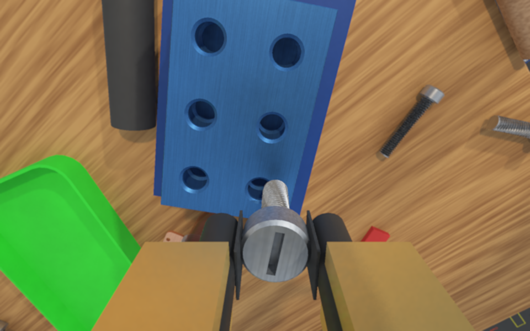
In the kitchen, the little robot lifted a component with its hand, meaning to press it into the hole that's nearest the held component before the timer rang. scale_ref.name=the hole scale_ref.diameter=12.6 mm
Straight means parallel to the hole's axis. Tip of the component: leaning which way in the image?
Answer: Right
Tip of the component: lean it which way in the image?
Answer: Left
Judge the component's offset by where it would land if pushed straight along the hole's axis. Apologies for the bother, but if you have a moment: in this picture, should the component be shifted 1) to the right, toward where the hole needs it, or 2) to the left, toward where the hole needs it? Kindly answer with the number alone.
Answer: 2
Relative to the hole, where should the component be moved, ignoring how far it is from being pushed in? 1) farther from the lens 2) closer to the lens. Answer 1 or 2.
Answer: 1
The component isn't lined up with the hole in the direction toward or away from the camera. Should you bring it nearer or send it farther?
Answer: Farther
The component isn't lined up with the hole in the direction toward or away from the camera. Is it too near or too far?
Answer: Too near
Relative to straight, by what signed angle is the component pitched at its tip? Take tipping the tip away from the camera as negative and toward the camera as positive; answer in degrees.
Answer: -5°
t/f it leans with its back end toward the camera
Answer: true
